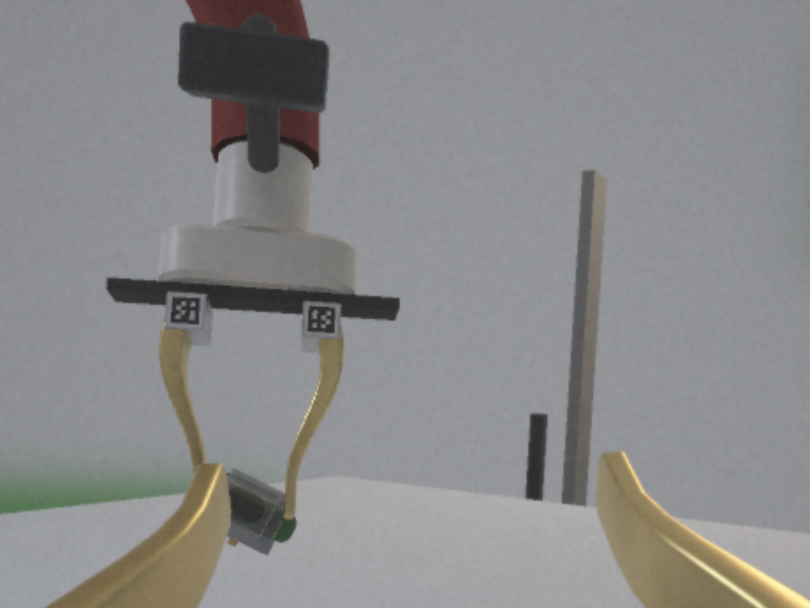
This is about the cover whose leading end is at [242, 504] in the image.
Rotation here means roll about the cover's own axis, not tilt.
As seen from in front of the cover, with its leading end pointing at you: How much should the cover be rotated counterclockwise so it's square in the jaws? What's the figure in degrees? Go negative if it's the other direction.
+24
